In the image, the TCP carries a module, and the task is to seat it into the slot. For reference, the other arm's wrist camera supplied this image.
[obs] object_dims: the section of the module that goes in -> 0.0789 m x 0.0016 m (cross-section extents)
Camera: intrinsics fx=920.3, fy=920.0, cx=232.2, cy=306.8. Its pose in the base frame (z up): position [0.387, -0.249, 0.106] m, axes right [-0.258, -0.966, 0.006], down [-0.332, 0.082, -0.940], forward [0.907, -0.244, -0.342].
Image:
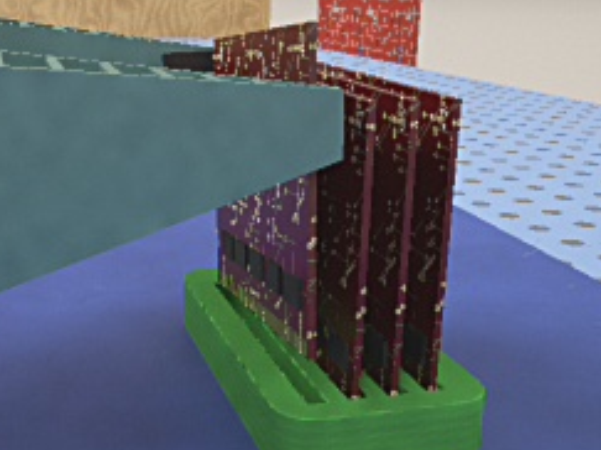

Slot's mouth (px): (261, 332)
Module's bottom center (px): (258, 314)
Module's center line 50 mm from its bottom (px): (256, 106)
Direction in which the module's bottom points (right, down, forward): [0.02, 0.97, 0.24]
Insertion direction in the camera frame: [-0.01, 0.94, 0.34]
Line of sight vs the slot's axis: 68 degrees
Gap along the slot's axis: 4.3 mm
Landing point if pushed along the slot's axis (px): (258, 330)

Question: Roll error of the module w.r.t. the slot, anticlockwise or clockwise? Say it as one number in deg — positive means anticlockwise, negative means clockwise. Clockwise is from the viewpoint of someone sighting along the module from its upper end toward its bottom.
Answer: -1

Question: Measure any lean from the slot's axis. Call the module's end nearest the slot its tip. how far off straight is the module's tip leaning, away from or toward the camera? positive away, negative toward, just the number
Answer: -6°

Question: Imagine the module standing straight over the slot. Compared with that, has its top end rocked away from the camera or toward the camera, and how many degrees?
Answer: Away from the camera, 6 degrees.

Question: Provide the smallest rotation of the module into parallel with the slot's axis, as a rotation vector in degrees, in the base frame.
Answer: [0, -6, 0]

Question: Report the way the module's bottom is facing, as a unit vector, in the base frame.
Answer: [-0.11, 0.01, -0.99]

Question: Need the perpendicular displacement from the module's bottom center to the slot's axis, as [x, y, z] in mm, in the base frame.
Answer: [-1.3, -0.5, 0.0]
